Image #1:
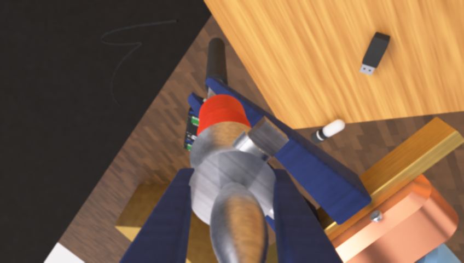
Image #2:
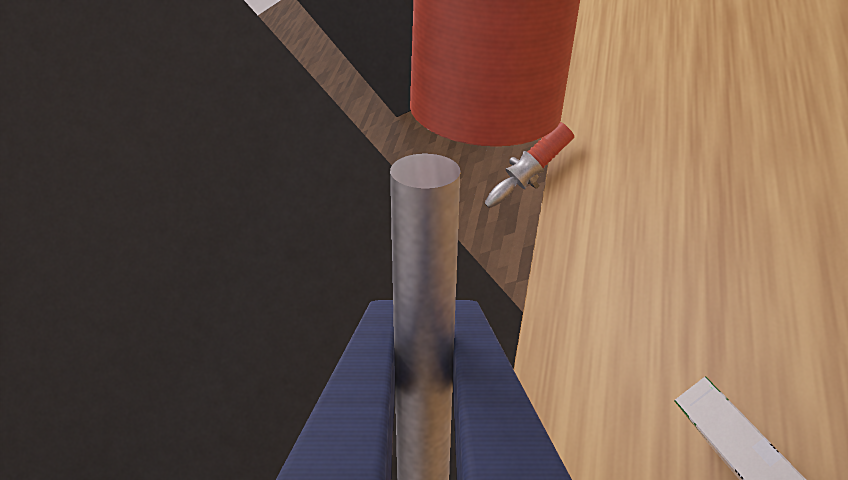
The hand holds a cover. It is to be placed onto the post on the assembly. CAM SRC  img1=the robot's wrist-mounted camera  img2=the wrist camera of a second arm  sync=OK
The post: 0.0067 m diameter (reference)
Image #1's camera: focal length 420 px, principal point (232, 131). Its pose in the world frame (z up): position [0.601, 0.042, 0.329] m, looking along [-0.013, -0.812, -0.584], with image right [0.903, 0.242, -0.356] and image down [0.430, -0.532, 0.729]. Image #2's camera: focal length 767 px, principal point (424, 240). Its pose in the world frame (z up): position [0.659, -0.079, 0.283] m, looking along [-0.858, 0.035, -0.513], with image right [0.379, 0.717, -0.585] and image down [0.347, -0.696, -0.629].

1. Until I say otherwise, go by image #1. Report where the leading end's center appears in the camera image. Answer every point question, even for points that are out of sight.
(221, 116)
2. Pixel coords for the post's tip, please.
(216, 129)
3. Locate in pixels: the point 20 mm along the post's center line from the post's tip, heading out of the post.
(215, 155)
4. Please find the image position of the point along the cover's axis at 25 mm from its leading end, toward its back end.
(226, 148)
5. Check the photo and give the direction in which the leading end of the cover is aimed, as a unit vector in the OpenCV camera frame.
[-0.07, -0.37, 0.93]
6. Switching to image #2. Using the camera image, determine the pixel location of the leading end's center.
(485, 111)
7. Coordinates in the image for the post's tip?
(425, 170)
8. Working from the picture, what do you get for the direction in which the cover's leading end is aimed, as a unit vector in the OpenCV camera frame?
[-0.04, 0.81, 0.59]
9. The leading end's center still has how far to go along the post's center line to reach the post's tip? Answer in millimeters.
4.7 mm
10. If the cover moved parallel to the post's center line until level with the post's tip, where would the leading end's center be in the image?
(482, 154)
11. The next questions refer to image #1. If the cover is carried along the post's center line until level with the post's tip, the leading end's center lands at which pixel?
(221, 111)
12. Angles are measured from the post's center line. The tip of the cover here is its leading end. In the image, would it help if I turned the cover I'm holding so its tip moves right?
Yes
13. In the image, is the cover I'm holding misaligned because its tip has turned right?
No
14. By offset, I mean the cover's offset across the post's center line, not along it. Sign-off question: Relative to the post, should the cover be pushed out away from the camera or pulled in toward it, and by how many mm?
Out away from the camera, 6.2 mm
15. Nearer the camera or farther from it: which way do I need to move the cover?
Farther from it.
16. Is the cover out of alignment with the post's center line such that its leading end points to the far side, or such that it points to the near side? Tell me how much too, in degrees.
1 degree to the far side
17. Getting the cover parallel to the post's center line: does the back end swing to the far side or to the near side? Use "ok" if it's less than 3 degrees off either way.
ok
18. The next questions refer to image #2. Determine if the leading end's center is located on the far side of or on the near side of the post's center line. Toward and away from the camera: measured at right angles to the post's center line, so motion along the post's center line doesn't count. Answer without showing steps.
far side
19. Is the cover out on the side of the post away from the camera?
Yes
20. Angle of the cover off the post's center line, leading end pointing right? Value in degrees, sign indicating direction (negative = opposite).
-2
